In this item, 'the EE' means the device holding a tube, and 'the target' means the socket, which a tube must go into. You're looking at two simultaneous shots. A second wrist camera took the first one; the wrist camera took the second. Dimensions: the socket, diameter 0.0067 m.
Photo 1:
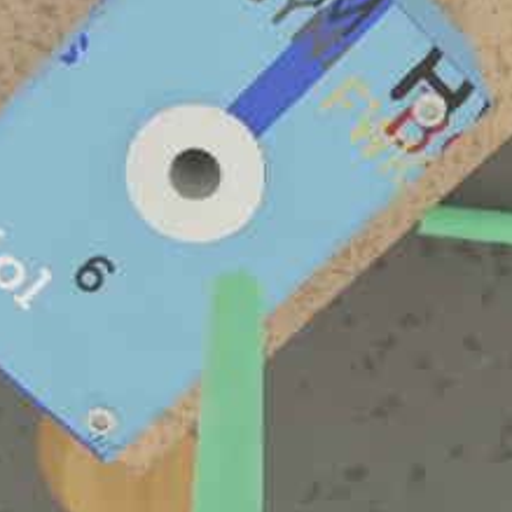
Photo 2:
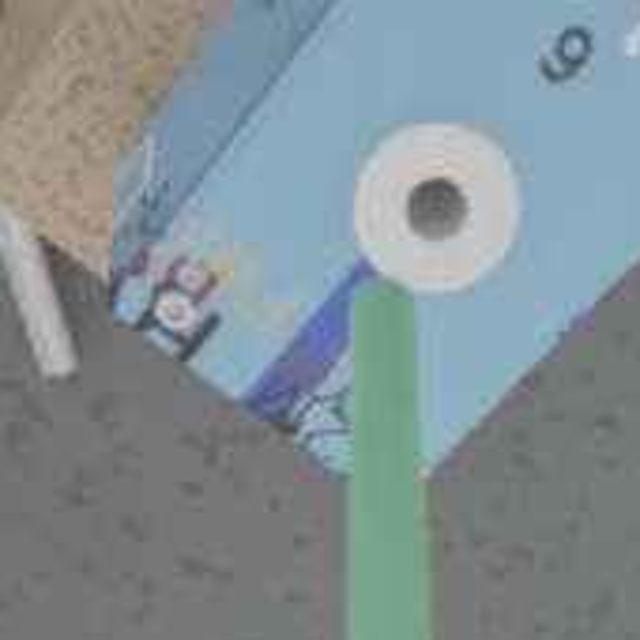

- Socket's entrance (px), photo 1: x=194, y=175
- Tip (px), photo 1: x=235, y=295
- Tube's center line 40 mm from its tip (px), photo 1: x=228, y=469
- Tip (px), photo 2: x=383, y=308
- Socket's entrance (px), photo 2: x=436, y=211
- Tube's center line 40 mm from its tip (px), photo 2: x=388, y=564
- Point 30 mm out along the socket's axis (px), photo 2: x=460, y=365
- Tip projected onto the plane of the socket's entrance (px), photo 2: x=368, y=166
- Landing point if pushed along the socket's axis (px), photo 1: x=248, y=215
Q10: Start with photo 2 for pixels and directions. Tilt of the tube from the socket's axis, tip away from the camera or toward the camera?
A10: Away
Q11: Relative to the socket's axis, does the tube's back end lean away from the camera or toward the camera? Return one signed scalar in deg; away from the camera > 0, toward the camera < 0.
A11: -2
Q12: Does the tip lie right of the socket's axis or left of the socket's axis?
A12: Left
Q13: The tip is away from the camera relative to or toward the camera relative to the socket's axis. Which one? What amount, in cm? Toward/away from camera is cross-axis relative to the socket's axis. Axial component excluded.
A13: Toward, 0.56 cm
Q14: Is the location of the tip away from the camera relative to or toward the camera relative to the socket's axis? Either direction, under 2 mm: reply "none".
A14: Toward
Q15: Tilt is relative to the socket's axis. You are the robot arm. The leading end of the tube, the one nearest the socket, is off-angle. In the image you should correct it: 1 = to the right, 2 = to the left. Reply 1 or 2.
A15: 2
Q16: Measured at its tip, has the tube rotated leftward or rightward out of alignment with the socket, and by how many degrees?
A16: Rightward, 2°
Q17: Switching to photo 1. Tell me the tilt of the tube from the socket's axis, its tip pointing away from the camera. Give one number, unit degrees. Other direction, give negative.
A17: -2
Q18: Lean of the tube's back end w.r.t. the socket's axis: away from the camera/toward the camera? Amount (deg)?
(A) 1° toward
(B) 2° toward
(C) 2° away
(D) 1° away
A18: C
